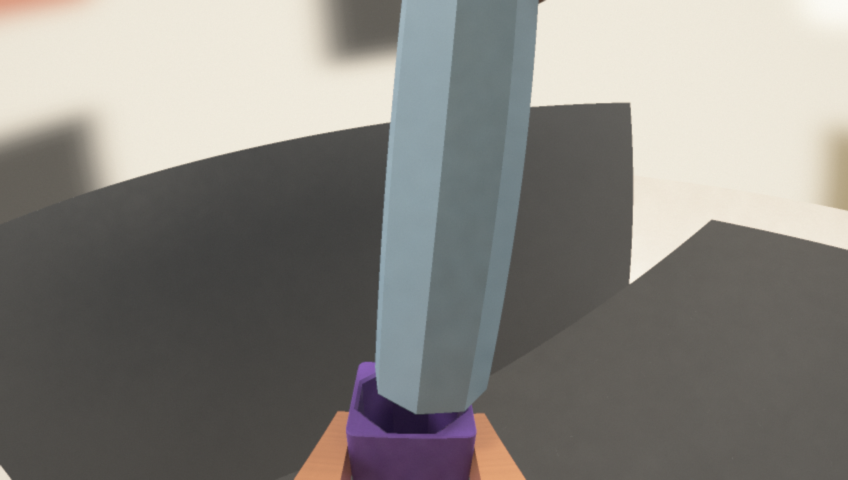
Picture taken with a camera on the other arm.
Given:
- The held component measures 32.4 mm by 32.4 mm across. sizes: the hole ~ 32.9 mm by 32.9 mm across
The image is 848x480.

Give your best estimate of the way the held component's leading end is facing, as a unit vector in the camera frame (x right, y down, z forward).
[-0.09, 0.96, 0.26]

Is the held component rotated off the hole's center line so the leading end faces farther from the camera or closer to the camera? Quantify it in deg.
Closer, 2°

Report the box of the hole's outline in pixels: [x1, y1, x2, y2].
[358, 366, 464, 431]

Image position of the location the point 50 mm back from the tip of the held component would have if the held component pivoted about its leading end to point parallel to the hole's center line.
(436, 218)

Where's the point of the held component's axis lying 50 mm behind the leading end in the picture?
(448, 218)

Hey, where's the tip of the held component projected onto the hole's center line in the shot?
(411, 376)

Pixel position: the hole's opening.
(411, 395)

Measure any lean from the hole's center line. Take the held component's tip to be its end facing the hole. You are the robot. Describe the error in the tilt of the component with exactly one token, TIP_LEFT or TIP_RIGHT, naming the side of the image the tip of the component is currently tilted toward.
TIP_LEFT

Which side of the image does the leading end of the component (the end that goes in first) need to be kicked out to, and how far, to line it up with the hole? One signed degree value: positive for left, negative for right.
-3°

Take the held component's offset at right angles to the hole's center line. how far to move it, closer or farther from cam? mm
farther, 1.0 mm

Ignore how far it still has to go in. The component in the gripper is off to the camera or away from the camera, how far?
To the camera, 1.0 mm.

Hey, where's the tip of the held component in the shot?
(429, 378)

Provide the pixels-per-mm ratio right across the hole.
3.2
